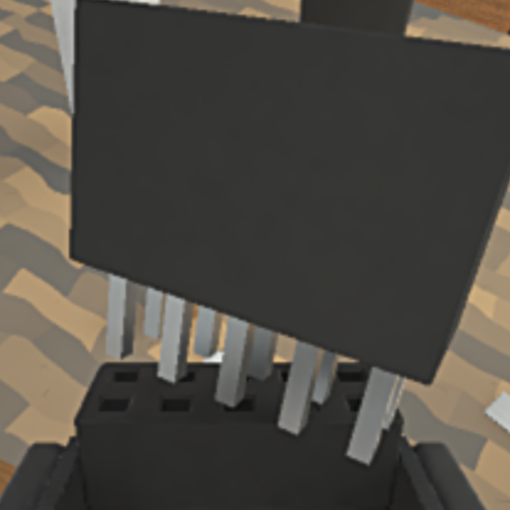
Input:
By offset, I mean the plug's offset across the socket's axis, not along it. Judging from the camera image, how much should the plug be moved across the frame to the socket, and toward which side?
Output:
1 mm toward the left
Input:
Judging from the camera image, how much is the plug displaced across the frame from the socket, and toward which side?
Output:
1 mm toward the right
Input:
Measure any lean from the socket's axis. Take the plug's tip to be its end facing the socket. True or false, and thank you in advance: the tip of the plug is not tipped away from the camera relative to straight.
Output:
False
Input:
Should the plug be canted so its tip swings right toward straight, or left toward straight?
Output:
Right
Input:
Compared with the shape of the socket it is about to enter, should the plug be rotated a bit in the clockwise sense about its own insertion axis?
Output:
No
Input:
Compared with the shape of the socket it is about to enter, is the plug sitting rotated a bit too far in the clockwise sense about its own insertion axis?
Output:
Yes
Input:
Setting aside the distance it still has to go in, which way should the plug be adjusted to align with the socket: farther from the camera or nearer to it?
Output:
Farther
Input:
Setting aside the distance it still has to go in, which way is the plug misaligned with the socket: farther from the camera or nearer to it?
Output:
Nearer
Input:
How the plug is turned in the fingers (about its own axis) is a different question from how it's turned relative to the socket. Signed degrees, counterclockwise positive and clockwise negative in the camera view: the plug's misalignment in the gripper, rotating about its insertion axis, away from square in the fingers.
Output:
5.6°
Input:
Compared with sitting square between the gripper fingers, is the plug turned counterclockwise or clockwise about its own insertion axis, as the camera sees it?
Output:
Counterclockwise
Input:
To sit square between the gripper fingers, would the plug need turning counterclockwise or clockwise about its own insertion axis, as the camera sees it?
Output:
Clockwise
